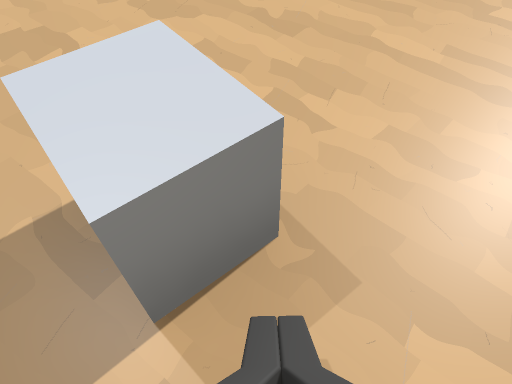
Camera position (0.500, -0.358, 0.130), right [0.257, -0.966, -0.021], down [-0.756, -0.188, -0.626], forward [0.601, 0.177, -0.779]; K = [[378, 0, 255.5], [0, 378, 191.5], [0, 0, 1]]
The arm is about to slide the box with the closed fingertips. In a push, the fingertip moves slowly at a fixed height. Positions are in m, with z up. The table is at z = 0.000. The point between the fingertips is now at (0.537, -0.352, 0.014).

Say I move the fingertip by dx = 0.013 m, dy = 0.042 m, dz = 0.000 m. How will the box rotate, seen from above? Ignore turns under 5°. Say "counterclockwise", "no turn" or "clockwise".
clockwise

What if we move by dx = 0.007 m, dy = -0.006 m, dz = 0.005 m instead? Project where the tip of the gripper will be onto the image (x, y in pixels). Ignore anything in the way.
(300, 314)

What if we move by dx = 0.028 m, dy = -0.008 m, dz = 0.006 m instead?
(318, 253)
